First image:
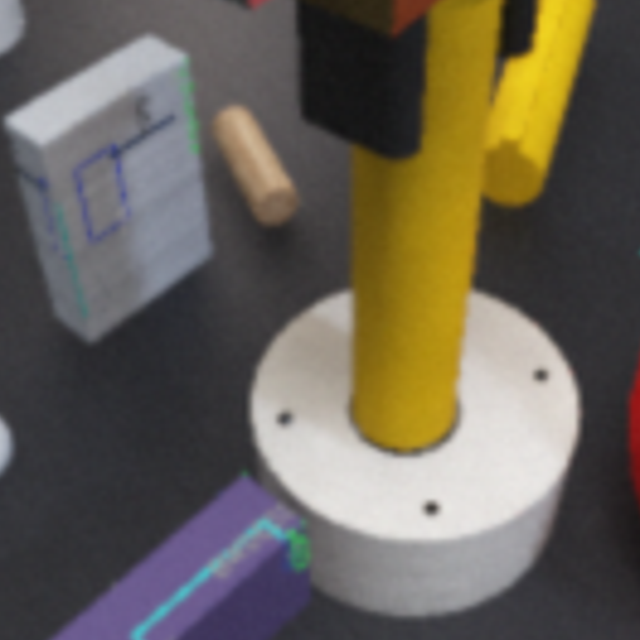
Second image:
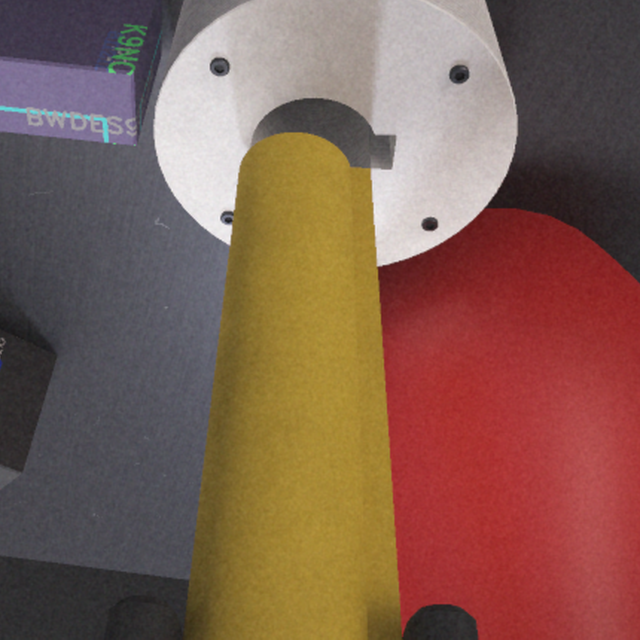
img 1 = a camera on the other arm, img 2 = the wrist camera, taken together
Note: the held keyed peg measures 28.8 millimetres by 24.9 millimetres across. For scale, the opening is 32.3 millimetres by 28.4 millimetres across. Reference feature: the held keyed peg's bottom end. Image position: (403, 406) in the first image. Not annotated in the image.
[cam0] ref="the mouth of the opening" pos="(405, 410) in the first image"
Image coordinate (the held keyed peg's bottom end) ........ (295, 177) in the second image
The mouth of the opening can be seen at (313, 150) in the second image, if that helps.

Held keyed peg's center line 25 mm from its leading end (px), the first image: (407, 338)
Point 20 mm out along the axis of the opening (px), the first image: (408, 358)
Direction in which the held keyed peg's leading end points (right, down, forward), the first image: [-0.03, 0.62, 0.79]
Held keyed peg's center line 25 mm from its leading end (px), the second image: (291, 260)
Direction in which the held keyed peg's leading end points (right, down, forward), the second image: [0.02, -0.70, 0.71]
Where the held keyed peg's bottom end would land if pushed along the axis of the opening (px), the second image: (295, 156)
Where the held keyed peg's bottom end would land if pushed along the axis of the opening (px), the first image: (402, 424)
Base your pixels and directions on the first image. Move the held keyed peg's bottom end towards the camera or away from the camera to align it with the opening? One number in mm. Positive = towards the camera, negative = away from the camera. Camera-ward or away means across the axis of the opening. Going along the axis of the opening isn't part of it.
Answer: -4.4
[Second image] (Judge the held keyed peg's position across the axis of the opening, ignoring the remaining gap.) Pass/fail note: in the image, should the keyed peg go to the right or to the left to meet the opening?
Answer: To the right
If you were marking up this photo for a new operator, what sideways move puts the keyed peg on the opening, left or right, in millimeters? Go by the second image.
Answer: Right, 4.0 mm
